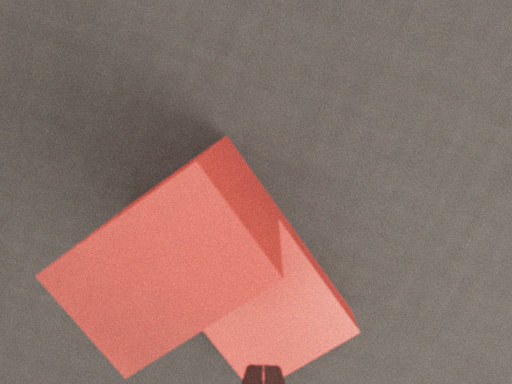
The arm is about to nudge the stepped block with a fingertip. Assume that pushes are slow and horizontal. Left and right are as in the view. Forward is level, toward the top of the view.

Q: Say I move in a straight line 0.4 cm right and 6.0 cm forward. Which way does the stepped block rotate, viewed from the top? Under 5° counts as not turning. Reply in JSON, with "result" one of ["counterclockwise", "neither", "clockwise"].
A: {"result": "counterclockwise"}

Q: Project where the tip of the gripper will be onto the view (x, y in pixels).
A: [280, 177]

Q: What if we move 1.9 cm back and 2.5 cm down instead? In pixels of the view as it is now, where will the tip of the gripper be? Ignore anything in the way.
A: [264, 370]

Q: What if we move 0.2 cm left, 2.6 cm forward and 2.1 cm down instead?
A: [260, 261]

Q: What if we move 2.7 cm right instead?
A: [352, 372]
